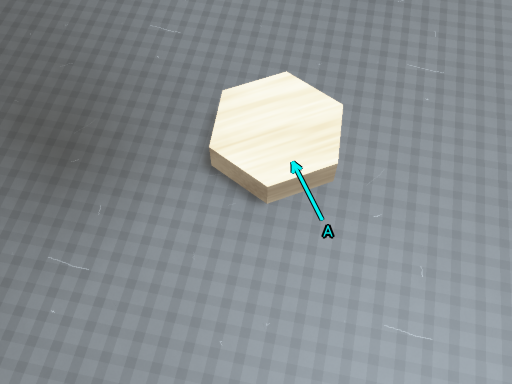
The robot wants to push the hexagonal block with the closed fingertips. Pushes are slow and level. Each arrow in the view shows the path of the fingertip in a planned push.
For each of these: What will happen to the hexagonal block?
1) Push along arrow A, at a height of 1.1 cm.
It slides along with almost no turn.
